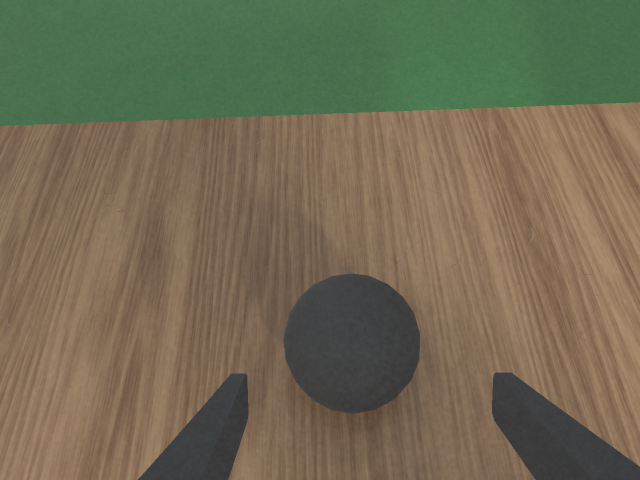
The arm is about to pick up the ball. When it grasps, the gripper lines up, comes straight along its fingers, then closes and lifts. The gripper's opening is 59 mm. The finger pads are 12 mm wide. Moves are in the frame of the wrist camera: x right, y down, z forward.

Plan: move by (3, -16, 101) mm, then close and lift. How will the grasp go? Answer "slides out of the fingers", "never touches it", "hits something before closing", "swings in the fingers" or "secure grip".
slides out of the fingers

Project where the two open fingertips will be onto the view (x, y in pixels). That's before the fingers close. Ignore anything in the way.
(289, 285) and (415, 284)
